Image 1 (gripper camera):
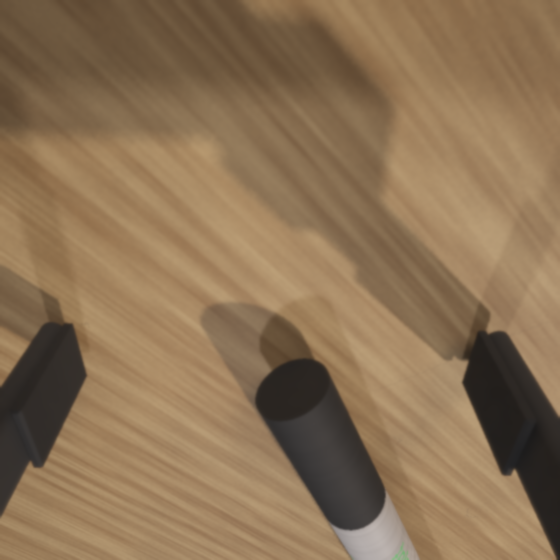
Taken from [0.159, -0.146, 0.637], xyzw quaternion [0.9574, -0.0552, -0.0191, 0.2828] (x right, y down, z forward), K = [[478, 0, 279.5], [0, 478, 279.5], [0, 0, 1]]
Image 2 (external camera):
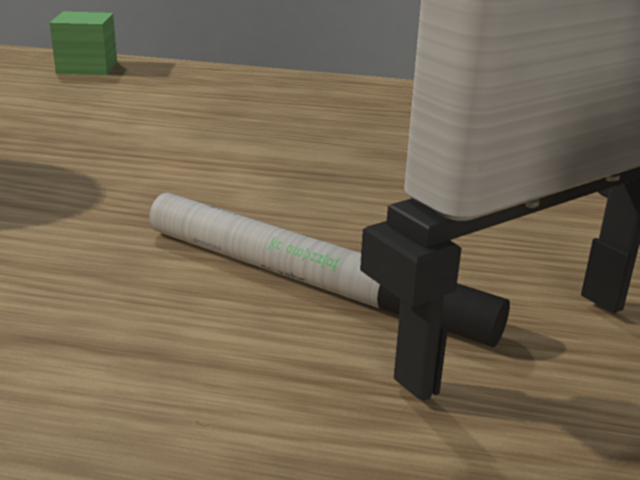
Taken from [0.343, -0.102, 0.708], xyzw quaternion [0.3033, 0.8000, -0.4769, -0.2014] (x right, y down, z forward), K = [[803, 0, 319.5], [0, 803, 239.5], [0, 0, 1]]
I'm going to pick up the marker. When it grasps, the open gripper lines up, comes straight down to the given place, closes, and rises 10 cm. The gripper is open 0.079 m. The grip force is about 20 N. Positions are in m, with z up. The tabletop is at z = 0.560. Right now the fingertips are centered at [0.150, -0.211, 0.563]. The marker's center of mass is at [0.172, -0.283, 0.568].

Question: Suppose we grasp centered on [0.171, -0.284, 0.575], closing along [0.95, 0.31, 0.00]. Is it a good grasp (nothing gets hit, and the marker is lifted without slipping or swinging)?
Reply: No.
